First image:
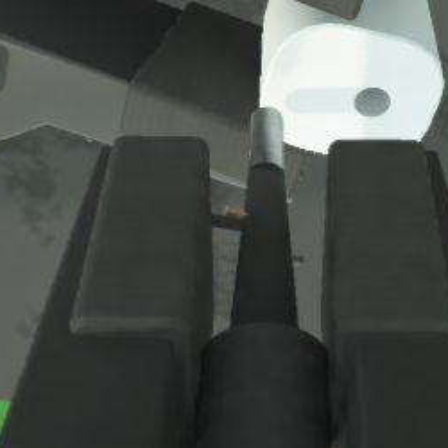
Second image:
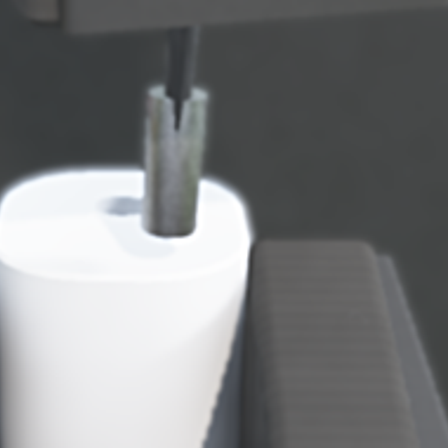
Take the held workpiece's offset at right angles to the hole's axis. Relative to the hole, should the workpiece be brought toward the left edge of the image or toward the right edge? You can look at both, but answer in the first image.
It should be brought toward the right edge.

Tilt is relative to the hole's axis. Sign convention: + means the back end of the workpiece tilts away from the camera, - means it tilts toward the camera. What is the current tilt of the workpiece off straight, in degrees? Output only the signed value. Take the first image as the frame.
+3.2
